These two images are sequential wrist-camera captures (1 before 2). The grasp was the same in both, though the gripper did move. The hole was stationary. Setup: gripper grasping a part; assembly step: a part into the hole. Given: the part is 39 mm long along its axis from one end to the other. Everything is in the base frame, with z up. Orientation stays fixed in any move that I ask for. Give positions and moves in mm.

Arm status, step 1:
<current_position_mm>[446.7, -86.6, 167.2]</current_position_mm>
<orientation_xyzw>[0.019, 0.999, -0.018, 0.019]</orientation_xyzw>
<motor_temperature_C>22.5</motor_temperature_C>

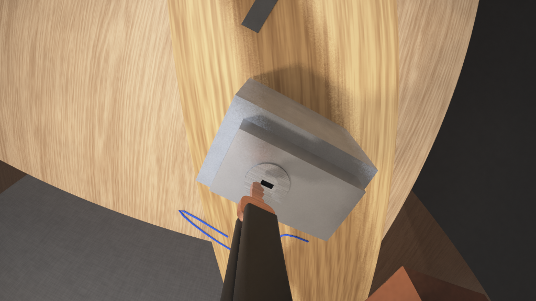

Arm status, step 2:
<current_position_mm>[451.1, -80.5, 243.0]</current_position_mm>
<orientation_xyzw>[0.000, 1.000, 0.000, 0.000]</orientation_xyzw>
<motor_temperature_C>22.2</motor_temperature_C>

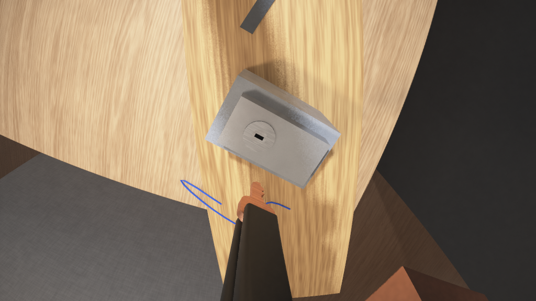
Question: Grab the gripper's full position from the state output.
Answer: [451.1, -80.5, 243.0]
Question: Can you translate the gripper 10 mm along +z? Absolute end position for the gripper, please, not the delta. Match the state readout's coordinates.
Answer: [451.1, -80.5, 253.0]
